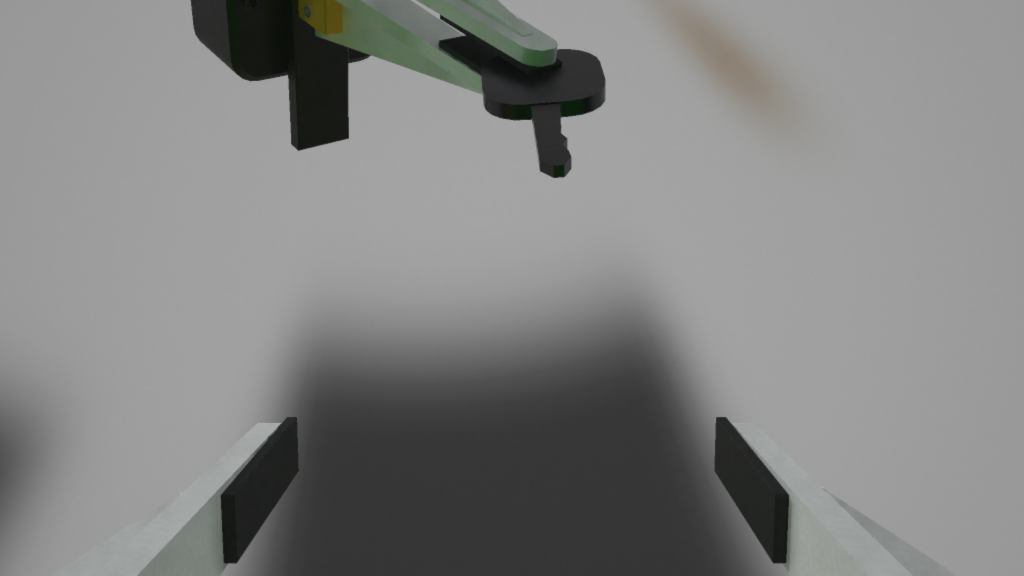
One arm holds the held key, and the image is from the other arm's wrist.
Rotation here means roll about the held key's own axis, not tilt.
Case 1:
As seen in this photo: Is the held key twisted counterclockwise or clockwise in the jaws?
counterclockwise
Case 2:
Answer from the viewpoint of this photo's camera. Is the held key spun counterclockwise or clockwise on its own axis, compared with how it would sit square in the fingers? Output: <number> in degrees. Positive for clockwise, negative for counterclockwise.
-9
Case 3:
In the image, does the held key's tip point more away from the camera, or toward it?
toward
